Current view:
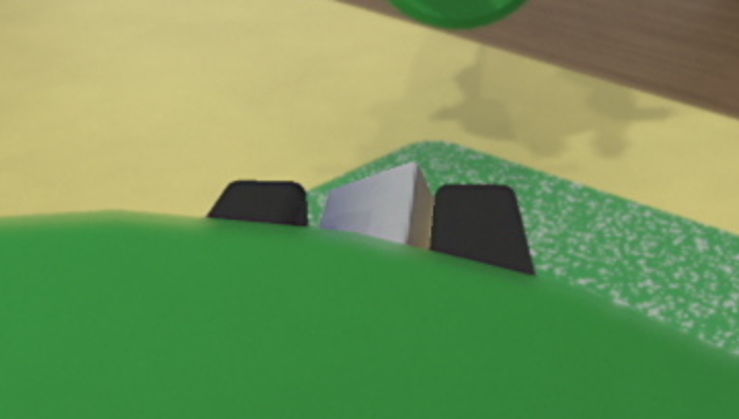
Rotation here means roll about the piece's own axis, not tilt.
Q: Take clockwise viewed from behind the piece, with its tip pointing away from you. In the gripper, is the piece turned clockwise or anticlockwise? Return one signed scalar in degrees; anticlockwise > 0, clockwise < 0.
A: +22.1
